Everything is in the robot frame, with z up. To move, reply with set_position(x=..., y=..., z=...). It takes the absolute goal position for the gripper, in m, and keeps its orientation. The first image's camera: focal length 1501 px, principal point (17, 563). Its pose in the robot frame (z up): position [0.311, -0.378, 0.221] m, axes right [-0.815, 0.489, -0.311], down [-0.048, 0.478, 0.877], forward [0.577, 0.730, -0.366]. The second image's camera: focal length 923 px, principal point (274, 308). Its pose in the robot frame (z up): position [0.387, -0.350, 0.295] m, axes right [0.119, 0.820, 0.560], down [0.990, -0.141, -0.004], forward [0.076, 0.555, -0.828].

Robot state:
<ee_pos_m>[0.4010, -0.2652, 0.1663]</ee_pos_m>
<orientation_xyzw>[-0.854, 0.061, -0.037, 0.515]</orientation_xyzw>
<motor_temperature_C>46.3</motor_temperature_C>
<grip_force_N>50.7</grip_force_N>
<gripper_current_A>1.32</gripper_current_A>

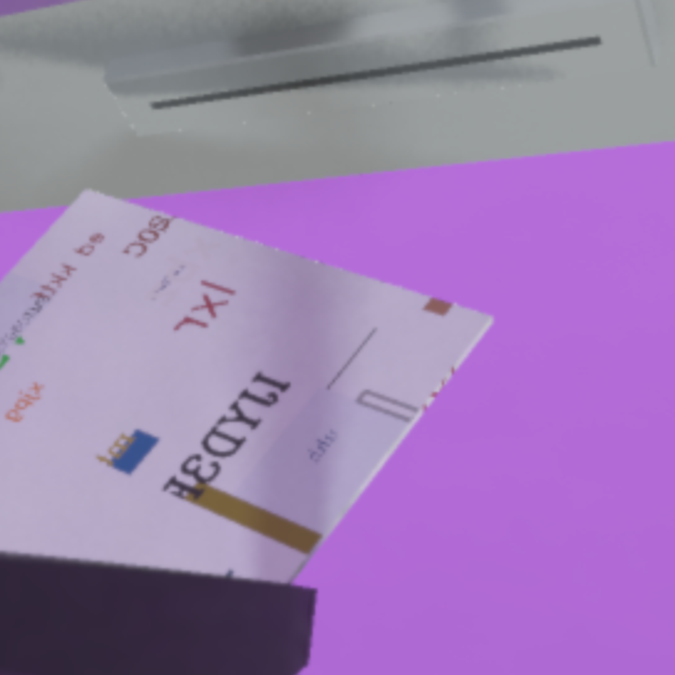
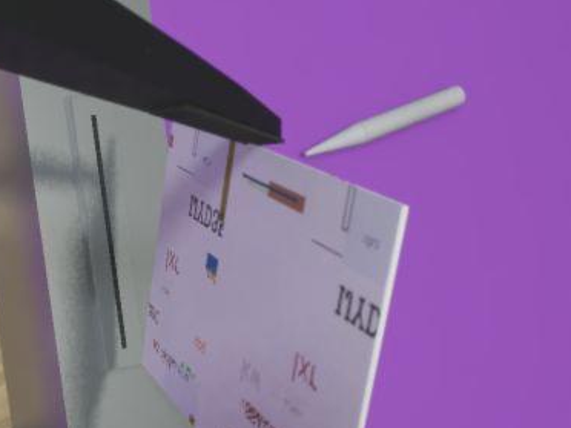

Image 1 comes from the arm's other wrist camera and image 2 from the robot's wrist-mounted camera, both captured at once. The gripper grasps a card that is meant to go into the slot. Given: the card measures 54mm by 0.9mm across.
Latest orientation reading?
[-0.854, 0.061, -0.037, 0.515]

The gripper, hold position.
set_position(x=0.4010, y=-0.2652, z=0.1663)

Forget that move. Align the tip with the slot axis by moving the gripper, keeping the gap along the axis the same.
set_position(x=0.3972, y=-0.2649, z=0.1663)
